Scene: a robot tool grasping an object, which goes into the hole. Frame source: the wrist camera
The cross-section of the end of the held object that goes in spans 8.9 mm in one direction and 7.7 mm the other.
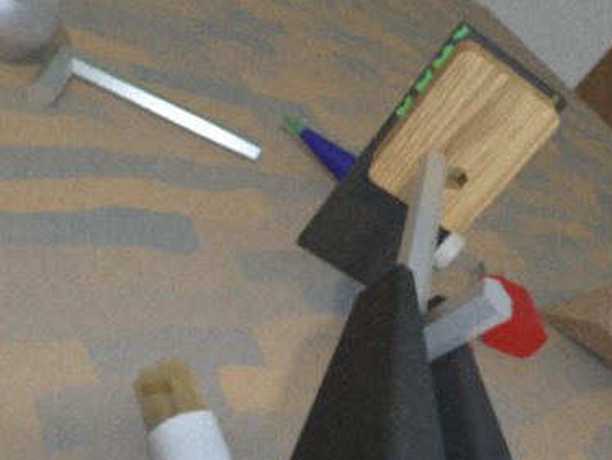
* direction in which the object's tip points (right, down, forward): [0.13, -0.57, 0.81]
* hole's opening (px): (453, 179)

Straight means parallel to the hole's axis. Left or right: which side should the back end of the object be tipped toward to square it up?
Right

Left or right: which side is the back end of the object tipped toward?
Left
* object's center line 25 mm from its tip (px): (425, 209)

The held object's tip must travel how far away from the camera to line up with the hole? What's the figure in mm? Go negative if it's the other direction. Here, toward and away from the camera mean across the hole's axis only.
11

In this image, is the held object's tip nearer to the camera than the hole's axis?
yes
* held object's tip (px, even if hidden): (433, 161)
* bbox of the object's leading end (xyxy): [422, 151, 445, 171]

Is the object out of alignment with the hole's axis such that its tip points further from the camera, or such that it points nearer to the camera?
nearer
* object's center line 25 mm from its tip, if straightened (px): (432, 200)
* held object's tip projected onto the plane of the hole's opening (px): (434, 149)

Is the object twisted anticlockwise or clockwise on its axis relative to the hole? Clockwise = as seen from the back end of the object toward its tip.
clockwise
